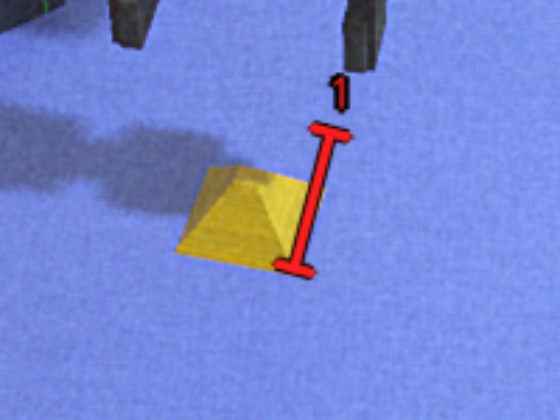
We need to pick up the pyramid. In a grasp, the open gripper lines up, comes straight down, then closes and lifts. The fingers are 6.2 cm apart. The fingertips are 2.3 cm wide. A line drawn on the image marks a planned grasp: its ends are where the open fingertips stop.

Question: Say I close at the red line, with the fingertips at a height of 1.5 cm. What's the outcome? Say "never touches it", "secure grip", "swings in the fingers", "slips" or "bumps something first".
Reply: slips
